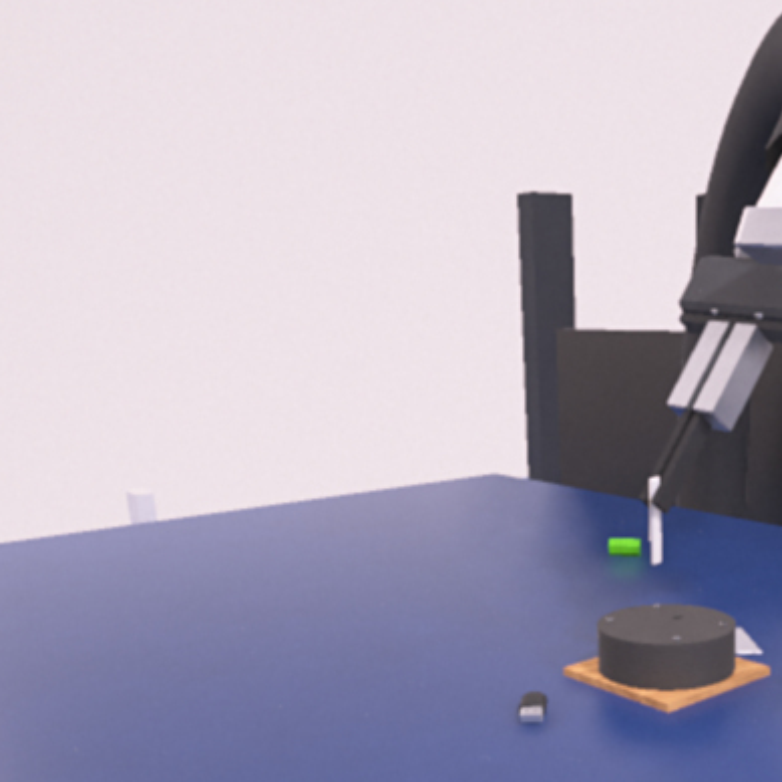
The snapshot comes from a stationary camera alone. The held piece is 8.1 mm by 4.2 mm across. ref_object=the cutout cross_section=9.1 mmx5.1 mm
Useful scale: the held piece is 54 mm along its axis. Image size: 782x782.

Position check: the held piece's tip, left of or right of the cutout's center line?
Left
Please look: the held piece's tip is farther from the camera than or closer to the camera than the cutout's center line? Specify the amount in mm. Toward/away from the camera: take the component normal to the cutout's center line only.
Can't tell exactly from this view: somewhere between 14.0 mm closer and 6.0 mm farther. I'd look again from closer, or from another side.
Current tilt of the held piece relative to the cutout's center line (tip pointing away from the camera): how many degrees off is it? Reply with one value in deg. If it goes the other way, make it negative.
7
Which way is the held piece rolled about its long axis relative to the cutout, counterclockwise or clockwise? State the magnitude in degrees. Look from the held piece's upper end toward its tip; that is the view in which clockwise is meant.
Hard to tell from this view: probably between 37° clockwise and 35° counterclockwise. A closer look or another angle would help.
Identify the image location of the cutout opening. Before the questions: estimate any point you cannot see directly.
(677, 617)
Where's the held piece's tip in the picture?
(656, 562)
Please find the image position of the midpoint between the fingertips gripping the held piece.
(653, 506)
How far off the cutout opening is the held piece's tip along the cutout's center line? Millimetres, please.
37.1 mm
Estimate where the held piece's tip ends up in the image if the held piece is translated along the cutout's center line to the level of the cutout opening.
(656, 618)
